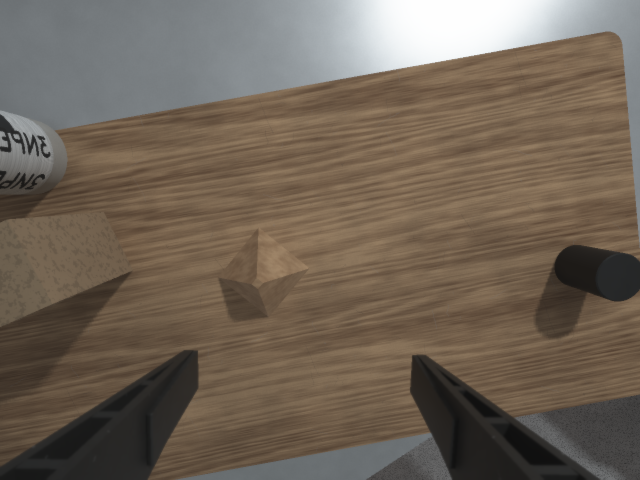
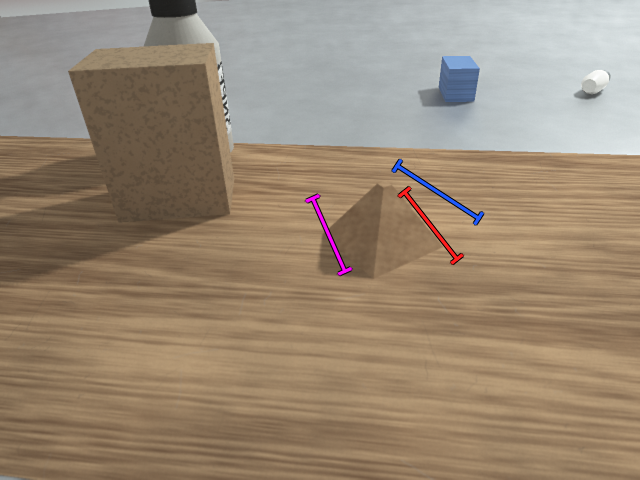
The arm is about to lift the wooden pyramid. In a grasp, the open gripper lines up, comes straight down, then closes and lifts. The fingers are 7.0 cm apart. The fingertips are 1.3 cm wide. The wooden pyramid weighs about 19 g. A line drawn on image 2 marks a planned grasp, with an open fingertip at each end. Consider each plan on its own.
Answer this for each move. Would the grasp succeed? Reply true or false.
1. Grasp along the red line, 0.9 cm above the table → false
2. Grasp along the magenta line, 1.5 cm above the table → false
